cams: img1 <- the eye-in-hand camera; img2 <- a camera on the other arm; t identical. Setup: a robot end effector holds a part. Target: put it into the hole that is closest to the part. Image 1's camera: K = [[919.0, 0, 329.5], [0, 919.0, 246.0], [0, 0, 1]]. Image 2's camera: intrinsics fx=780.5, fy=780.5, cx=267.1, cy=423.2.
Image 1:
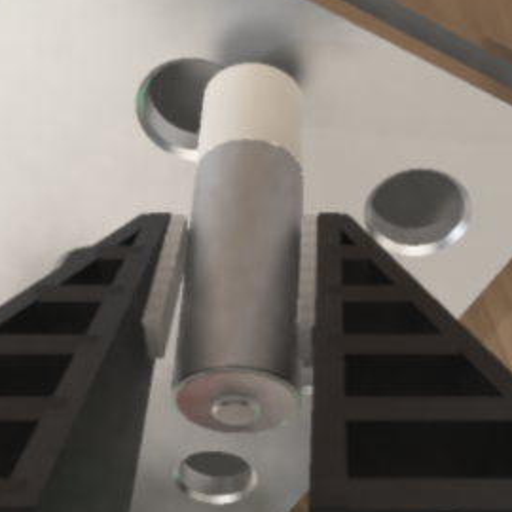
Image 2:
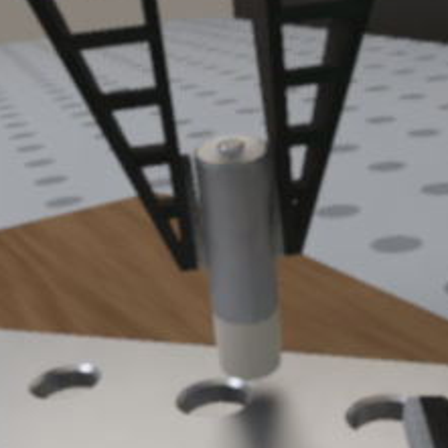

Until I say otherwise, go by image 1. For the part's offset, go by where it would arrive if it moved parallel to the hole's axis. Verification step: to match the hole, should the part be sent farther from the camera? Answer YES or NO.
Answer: YES
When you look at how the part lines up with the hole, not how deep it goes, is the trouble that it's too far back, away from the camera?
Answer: No
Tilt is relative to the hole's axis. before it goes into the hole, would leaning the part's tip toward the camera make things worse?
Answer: yes
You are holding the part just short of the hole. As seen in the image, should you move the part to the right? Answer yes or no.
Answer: No
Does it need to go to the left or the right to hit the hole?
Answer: left
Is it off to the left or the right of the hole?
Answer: right
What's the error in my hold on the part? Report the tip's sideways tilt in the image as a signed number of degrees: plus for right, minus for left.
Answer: -3°
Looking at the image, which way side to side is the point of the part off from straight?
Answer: Left
